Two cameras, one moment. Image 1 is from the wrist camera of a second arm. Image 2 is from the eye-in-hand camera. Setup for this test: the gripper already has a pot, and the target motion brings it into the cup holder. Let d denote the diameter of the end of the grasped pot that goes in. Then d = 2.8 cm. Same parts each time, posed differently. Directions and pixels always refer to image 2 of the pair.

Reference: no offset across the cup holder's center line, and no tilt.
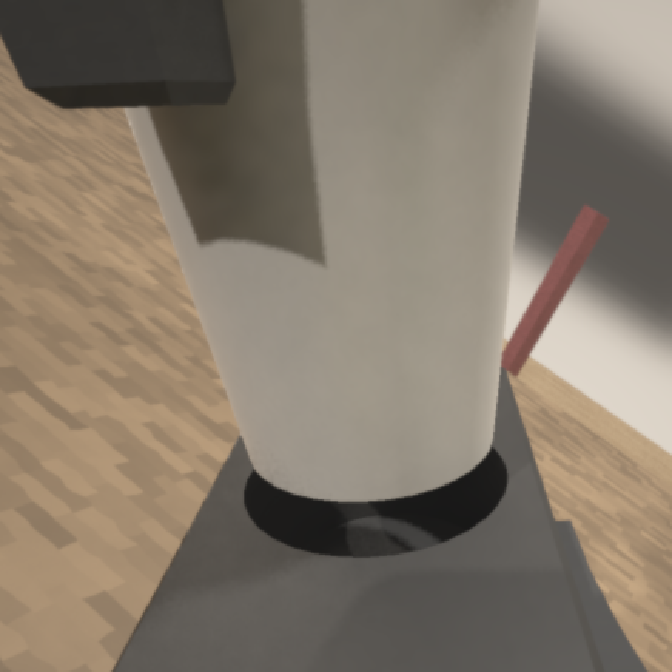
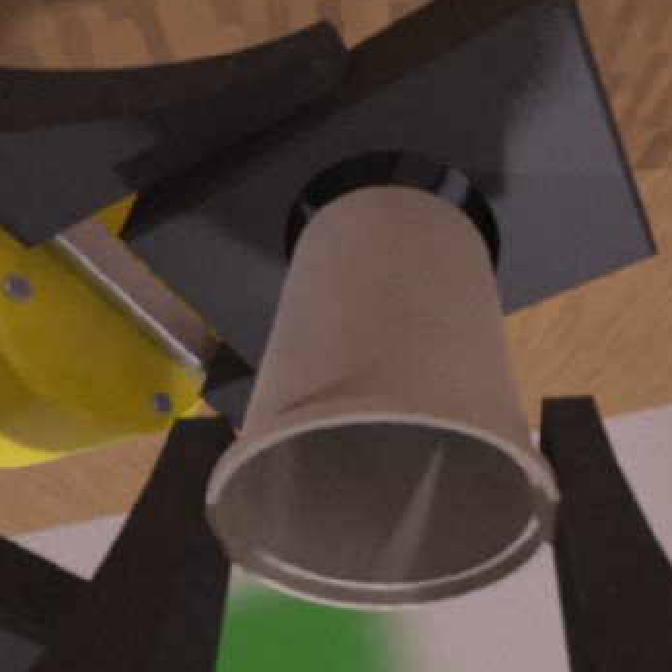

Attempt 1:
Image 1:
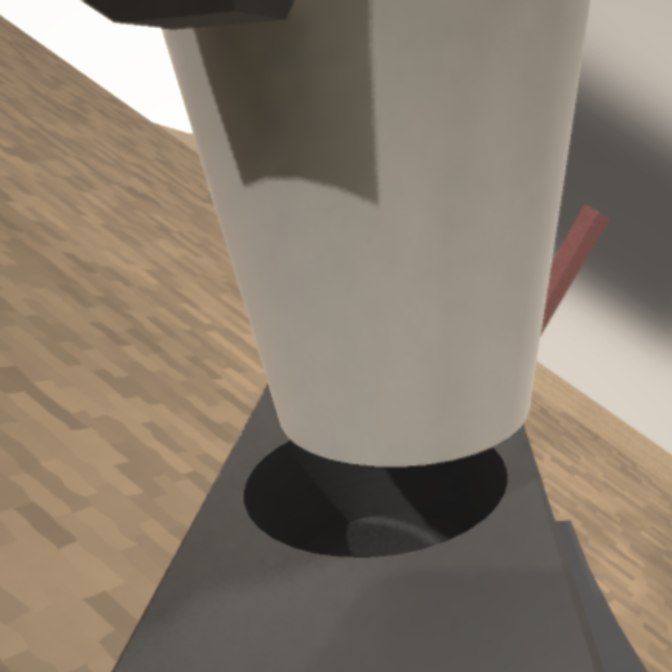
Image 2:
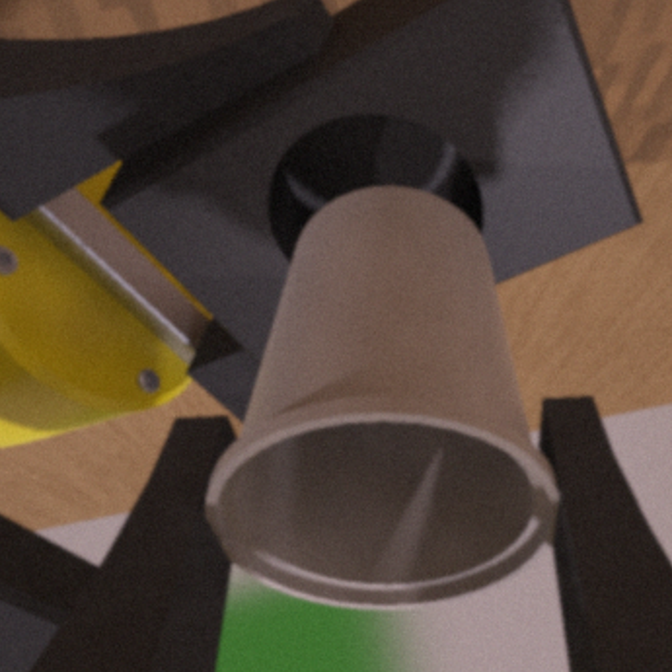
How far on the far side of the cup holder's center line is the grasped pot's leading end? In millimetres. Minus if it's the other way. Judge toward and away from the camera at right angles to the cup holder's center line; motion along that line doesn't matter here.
+3

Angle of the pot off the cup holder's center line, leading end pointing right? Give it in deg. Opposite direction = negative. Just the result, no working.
0.0
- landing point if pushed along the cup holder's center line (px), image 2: (393, 239)
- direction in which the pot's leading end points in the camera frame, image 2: [-0.04, -0.76, 0.65]

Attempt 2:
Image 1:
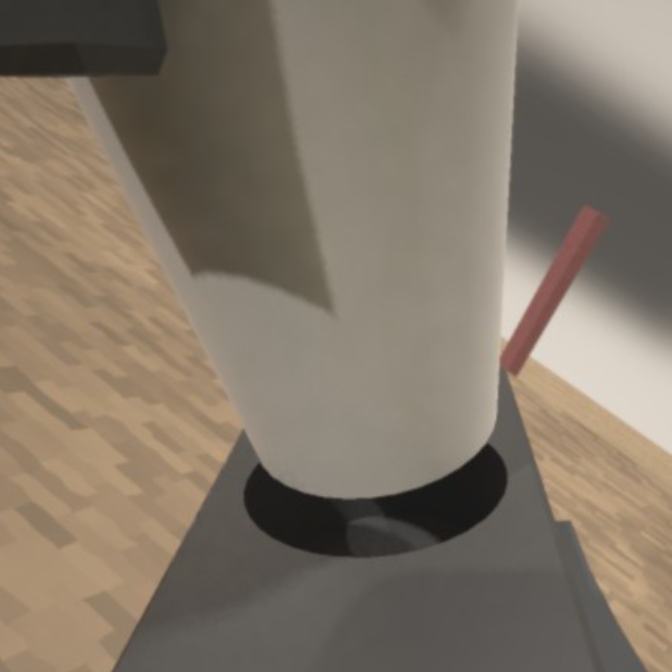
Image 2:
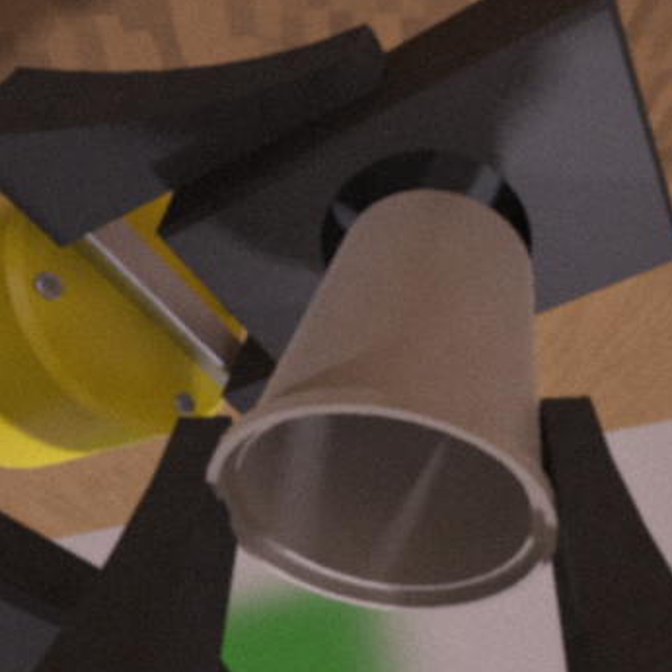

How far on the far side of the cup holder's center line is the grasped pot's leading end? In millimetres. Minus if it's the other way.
0

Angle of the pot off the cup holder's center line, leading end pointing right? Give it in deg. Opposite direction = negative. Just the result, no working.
+8.9
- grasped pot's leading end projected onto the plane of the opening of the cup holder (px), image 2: (434, 251)
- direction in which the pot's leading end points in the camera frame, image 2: [0.12, -0.73, 0.67]

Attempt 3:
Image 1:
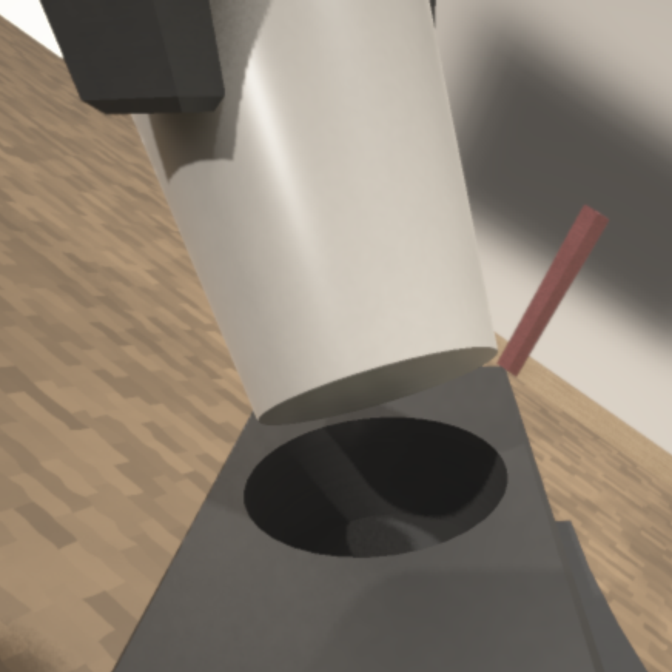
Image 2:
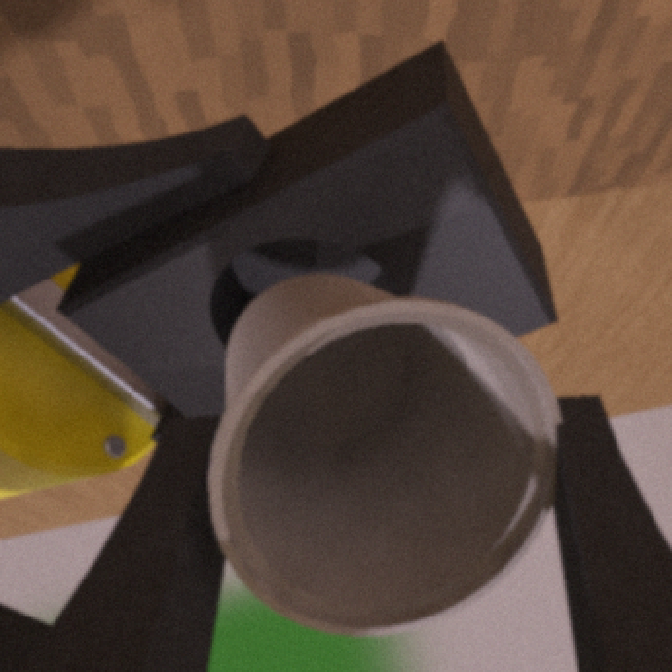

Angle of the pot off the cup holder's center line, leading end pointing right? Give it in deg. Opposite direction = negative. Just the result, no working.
-11.8
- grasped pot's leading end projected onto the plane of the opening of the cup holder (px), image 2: (326, 323)
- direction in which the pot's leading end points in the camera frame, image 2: [-0.35, -0.35, 0.87]

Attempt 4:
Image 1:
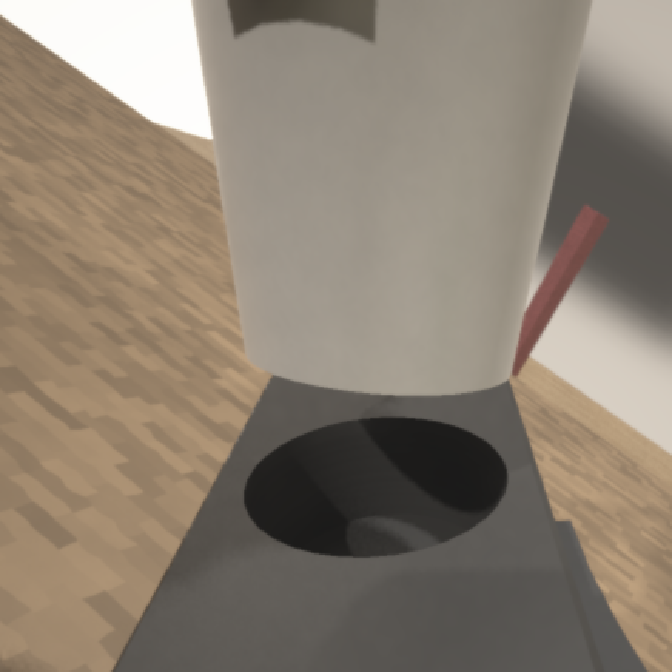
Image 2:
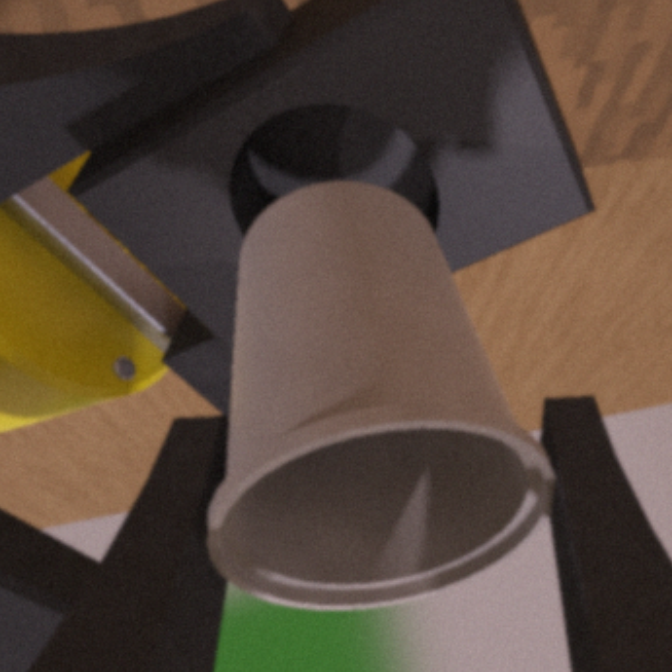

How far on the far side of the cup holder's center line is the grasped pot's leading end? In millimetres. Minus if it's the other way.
+1

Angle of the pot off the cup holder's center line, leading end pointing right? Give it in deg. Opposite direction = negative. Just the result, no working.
-10.3
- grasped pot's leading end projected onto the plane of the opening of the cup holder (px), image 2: (347, 215)
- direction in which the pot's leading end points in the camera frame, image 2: [-0.21, -0.77, 0.60]

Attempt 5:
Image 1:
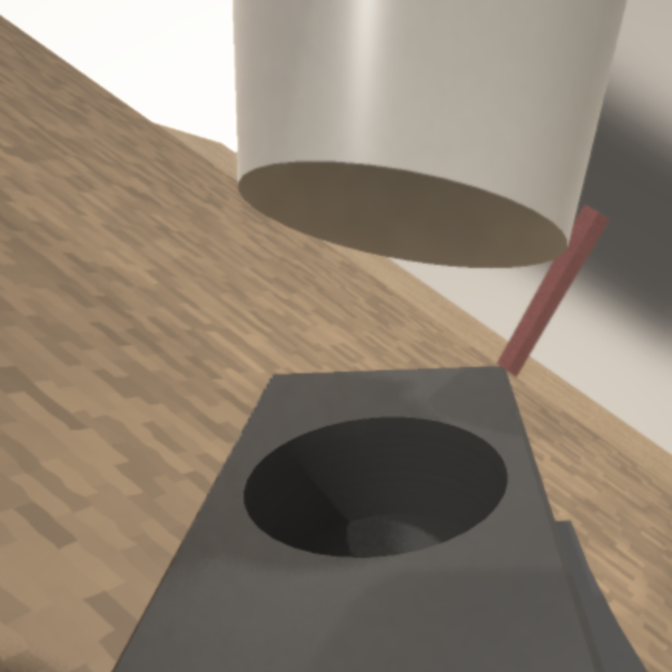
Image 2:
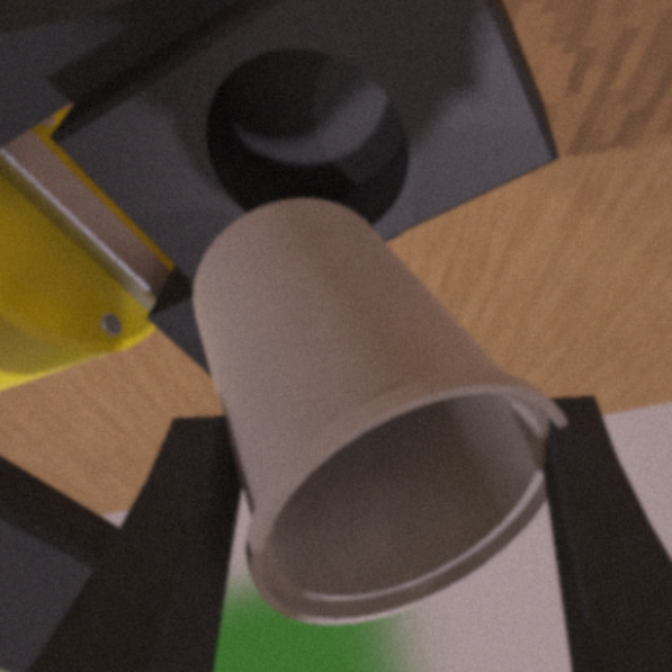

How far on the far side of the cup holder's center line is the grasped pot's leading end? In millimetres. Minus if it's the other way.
+6

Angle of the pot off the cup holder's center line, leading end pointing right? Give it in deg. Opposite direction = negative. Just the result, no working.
-22.7
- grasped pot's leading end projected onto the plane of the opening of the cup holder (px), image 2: (312, 191)
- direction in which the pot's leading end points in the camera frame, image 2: [-0.44, -0.67, 0.60]
